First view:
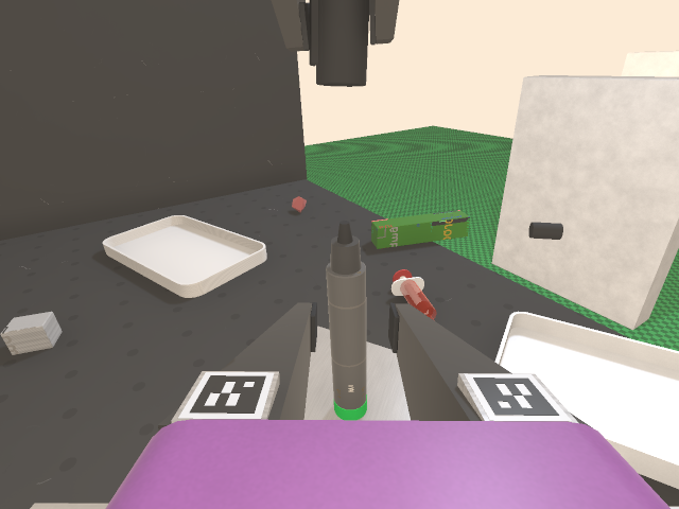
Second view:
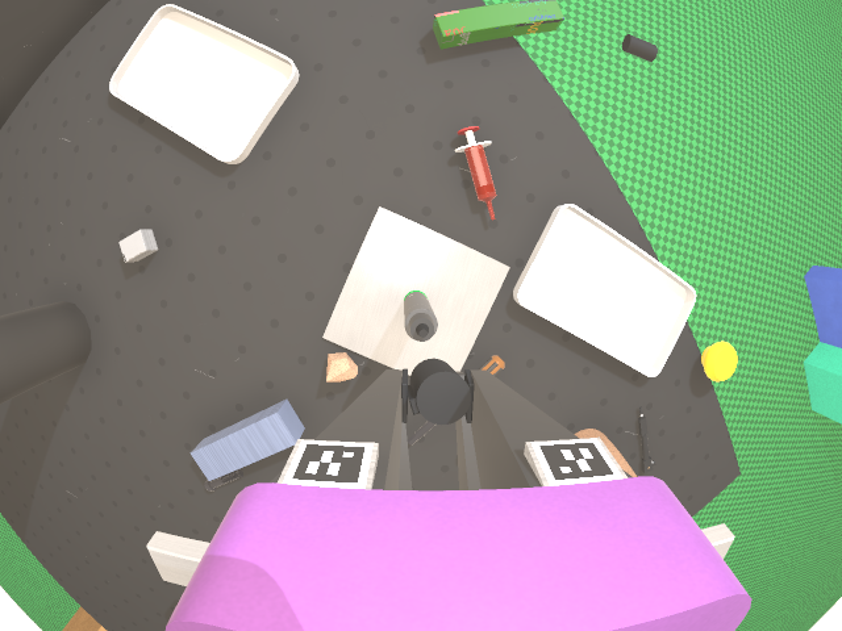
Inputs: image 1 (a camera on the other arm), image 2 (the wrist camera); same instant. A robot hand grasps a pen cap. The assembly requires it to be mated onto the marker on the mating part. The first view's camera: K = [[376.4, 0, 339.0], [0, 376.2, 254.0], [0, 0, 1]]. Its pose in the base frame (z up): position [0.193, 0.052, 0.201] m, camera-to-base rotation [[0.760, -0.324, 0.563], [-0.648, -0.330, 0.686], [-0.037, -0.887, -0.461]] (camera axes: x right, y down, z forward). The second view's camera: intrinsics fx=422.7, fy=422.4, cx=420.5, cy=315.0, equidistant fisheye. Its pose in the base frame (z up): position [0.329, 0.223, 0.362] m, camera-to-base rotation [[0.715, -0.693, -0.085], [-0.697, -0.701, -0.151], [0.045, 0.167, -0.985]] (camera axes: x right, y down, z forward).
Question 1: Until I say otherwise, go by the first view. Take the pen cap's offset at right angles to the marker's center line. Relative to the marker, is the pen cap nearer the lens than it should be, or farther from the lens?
Nearer
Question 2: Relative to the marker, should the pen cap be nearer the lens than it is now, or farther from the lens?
Farther
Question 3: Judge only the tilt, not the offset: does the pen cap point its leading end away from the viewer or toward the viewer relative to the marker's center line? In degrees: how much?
Toward, 7°
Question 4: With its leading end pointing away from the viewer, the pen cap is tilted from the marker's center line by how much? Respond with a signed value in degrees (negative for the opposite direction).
-7
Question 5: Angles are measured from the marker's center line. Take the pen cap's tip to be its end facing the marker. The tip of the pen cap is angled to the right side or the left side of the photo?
It is angled to the left side.
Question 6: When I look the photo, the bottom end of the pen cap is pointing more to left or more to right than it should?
left
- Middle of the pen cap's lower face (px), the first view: [341, 85]
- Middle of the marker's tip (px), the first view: [344, 222]
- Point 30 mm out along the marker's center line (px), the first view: [342, 160]
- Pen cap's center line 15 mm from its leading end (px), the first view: [342, 41]
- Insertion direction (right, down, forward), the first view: [0.04, 0.89, 0.46]
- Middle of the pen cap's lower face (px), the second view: [432, 380]
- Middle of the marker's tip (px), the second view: [423, 333]
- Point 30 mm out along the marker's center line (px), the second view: [426, 346]
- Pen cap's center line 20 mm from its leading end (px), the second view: [439, 391]
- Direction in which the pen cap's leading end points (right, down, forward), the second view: [-0.10, -0.04, 0.99]
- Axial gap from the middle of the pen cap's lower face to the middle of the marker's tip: 60.9 mm
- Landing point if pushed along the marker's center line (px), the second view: [425, 346]
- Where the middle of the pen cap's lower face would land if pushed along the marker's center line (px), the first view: [345, 228]
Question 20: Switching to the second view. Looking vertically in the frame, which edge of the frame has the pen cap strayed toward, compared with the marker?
The bottom edge
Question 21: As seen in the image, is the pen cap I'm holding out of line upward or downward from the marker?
downward
